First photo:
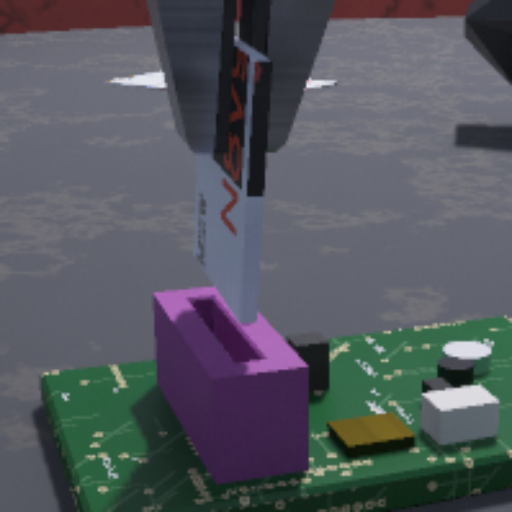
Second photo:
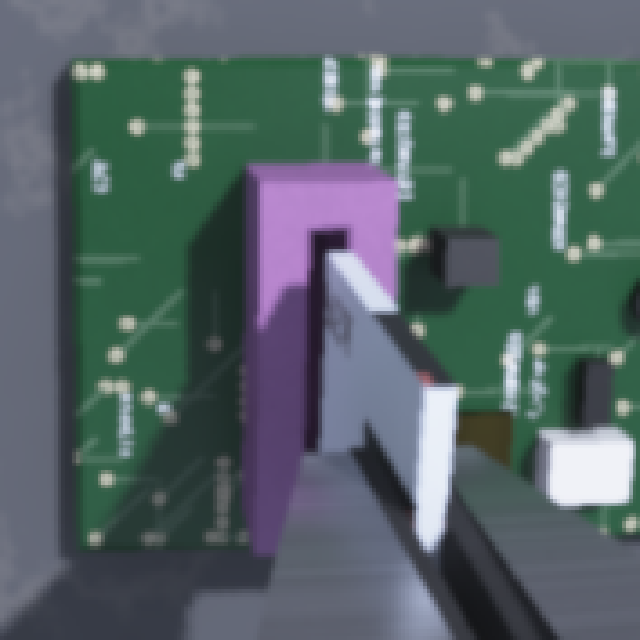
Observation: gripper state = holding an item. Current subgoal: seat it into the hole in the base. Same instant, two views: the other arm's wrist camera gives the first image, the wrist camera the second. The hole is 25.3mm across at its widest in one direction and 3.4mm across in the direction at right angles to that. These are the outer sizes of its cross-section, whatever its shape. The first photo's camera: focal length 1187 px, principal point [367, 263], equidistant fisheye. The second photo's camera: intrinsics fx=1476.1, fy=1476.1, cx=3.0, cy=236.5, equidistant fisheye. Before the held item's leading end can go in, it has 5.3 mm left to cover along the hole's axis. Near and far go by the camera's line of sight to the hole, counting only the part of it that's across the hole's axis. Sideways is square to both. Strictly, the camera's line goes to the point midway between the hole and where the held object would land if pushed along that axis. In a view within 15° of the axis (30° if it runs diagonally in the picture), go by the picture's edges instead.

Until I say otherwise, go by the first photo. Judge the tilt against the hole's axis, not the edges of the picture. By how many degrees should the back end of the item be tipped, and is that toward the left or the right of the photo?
4°, toward the left.

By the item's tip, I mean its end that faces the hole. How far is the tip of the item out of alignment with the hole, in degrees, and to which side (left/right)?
4 degrees, left

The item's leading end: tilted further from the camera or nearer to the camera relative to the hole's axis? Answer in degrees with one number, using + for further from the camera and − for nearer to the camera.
4

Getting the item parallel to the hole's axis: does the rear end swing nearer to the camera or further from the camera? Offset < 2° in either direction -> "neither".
Further

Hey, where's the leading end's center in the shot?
[222, 287]

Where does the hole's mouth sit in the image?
[223, 326]

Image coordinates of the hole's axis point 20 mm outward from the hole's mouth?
[219, 176]

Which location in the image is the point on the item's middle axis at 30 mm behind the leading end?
[234, 57]

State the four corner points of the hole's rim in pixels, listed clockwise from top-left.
[188, 298], [212, 296], [263, 358], [236, 361]

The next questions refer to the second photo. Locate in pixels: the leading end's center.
[334, 391]

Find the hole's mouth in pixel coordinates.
[325, 374]

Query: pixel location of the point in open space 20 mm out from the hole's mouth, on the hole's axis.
[362, 441]

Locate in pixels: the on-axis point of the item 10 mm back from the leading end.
[358, 435]

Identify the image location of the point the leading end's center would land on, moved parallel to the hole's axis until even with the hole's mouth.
[325, 375]

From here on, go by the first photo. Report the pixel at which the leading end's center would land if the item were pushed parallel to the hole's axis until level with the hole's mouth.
[223, 326]
